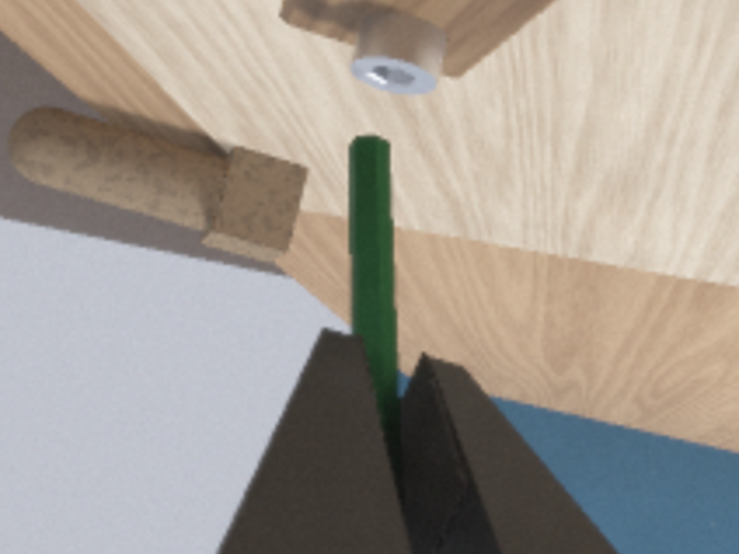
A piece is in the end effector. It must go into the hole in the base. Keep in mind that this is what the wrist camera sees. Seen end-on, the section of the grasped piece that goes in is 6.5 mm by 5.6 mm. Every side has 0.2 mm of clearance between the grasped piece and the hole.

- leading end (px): [368, 142]
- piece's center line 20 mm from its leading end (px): [372, 264]
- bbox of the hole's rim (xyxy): [371, 67, 414, 86]
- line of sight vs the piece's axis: 60 degrees
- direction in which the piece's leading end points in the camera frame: [0.01, -0.89, 0.46]
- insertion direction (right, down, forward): [0.24, -0.94, 0.24]
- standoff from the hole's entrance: 10 mm
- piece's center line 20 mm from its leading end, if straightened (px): [338, 269]
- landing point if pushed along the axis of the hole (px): [382, 84]
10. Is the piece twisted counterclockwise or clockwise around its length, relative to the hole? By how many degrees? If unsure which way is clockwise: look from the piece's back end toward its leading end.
Unclear from this view: probably between 21 degrees clockwise and 17 degrees counterclockwise. A closer look or another angle would help.
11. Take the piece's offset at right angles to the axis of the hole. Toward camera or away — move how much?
4 mm toward the camera.
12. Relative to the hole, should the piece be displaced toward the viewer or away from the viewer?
Toward the viewer
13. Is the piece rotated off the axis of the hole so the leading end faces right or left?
left
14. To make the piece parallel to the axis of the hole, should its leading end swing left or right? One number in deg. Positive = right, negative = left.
13
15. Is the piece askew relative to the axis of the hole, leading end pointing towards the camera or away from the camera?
away
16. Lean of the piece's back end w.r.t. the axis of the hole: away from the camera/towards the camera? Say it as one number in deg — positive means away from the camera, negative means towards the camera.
-14
